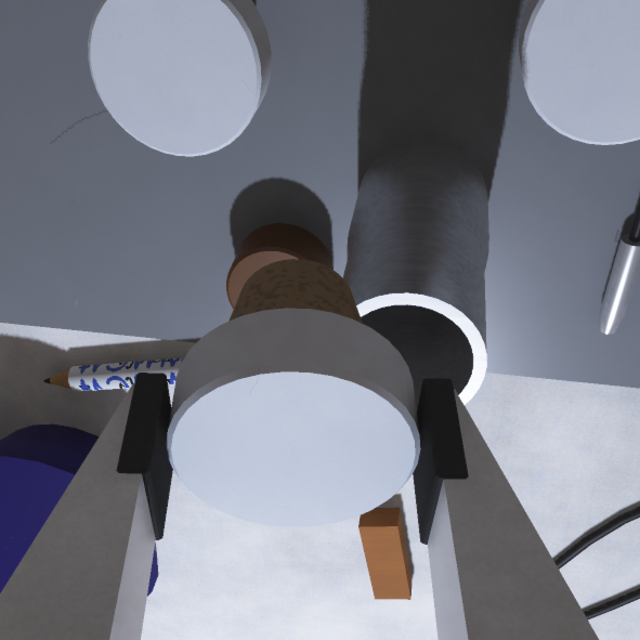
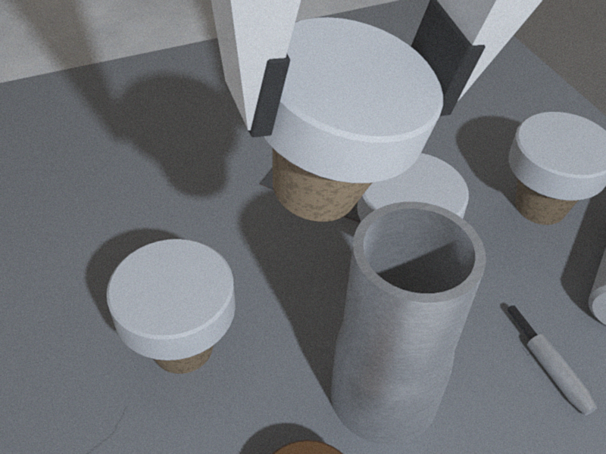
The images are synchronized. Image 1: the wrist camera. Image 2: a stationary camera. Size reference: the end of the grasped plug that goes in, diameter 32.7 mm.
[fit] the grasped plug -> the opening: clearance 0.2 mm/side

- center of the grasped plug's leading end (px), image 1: x=296, y=305
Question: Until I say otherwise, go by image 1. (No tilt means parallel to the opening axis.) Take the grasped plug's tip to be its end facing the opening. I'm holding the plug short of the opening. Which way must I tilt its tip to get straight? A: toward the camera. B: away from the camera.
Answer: B
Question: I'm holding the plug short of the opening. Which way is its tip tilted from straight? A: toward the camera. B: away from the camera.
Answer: A
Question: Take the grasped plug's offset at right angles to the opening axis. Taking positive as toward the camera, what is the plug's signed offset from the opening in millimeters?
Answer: +19.4 mm
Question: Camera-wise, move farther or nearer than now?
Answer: Farther
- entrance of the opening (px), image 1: x=404, y=362
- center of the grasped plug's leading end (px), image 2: x=314, y=188
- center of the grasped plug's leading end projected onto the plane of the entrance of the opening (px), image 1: x=306, y=273
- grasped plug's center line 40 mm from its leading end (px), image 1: x=293, y=447
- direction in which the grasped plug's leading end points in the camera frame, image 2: [-0.22, 0.61, 0.76]
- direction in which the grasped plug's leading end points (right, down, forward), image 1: [0.00, -0.74, 0.68]
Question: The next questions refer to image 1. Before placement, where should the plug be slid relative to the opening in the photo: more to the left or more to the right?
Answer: It should be slid more to the right.
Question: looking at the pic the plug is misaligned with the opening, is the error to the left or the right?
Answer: to the left
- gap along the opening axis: 13.9 mm
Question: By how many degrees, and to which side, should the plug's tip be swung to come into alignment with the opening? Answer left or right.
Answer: 10 degrees, right
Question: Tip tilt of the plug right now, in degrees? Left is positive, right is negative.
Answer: +10°
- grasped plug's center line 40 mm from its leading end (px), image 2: x=352, y=80
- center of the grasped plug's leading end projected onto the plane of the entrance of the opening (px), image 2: x=312, y=220
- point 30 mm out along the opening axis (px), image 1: x=396, y=444
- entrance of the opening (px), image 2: x=419, y=248
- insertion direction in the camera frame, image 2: [-0.03, 0.67, 0.74]
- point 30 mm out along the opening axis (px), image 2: x=436, y=175
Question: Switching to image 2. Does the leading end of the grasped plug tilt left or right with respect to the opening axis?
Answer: left
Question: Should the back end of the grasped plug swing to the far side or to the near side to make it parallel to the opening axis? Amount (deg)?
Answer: far side, 1 degree
